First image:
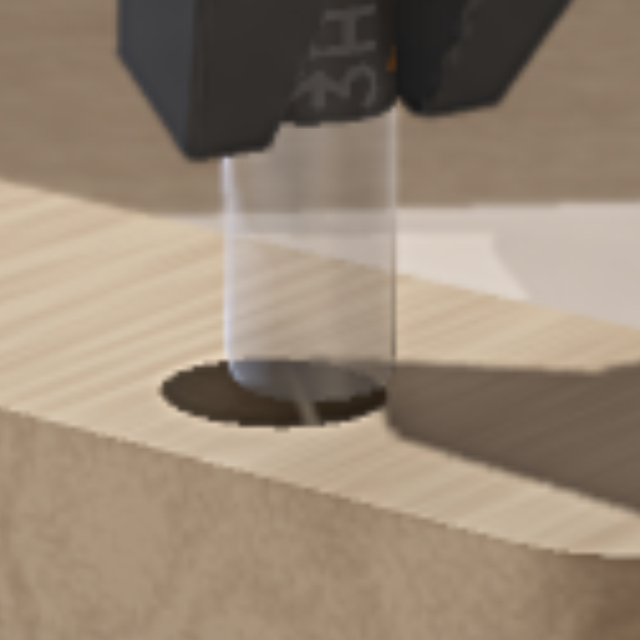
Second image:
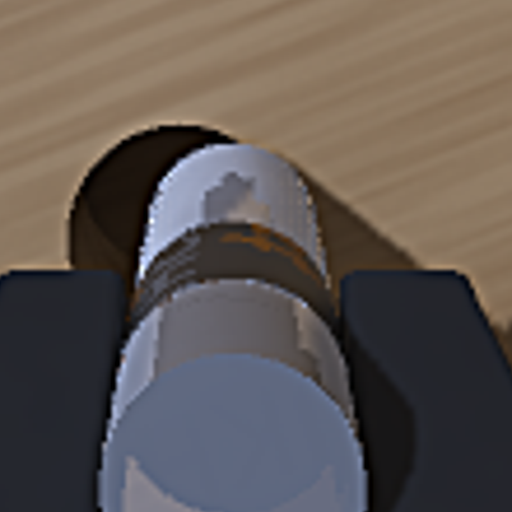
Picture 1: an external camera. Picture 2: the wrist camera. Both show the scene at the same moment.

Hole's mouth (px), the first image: (274, 392)
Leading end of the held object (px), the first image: (312, 375)
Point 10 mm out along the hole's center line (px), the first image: (278, 248)
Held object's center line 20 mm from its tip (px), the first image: (309, 88)
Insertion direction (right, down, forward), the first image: [-0.05, 0.96, 0.29]
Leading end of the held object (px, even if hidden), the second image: (232, 223)
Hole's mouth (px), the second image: (178, 237)
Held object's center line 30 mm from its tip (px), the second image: (232, 409)
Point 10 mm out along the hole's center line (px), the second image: (180, 286)
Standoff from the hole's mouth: 0.4 mm
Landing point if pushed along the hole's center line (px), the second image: (232, 222)
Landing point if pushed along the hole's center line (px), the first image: (312, 380)

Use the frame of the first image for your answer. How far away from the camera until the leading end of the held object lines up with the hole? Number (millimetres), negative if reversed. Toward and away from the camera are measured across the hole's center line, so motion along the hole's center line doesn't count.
-2.8

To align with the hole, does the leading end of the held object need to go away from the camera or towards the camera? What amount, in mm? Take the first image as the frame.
Towards, 2.8 mm

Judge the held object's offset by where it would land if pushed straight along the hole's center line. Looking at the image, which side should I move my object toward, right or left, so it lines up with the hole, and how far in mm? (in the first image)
Left, 2.5 mm

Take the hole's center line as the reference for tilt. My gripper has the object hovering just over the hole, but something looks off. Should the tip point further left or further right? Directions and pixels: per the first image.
Further left.

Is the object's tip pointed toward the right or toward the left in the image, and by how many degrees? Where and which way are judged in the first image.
Toward the right, 2.1°

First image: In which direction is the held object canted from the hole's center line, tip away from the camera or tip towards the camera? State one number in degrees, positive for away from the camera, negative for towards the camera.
1.5

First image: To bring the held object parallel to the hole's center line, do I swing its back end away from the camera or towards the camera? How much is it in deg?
Away, 1.5°
